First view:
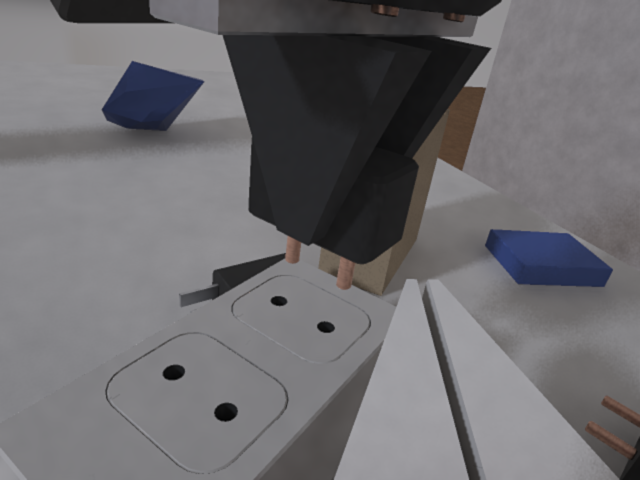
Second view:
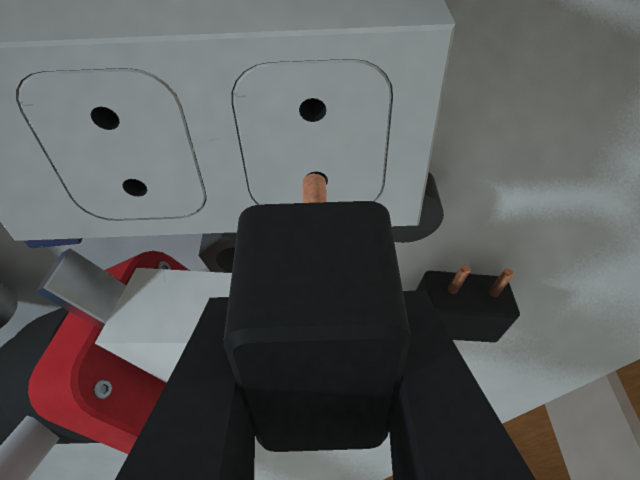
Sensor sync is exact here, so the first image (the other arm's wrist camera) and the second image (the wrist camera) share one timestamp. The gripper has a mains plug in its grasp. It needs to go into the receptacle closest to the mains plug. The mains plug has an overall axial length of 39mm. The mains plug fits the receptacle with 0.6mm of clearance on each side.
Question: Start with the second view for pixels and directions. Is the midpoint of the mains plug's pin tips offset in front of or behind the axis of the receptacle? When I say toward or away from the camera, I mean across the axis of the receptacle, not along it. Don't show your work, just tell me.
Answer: Behind

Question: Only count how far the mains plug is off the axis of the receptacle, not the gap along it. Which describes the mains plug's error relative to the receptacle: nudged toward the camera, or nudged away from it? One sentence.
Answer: It's nudged away from the camera.

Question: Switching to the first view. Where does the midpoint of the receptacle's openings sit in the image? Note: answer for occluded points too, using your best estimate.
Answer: (301, 313)

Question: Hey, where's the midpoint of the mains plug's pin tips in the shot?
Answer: (316, 273)

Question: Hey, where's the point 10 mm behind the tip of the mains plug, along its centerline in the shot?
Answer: (321, 244)

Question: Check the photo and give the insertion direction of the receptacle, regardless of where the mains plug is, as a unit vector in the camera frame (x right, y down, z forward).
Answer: [-0.12, 0.87, 0.48]

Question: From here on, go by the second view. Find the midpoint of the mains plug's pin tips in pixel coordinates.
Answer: (315, 216)

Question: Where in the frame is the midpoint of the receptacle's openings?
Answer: (314, 147)

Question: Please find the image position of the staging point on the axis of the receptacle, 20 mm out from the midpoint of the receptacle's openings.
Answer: (316, 212)

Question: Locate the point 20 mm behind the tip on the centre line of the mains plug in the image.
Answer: (317, 299)

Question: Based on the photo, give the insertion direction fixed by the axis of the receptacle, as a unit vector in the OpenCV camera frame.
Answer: [-0.03, -0.75, 0.67]

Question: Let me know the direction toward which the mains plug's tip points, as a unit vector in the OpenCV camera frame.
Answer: [-0.03, -0.75, 0.67]

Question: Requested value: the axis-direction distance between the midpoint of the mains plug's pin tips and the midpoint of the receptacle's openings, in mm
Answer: 17.5

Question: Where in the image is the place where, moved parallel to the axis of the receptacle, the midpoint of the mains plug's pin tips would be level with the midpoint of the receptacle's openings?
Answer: (314, 161)

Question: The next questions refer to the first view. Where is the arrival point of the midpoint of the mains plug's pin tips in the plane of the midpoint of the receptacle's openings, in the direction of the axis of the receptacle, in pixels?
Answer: (310, 319)
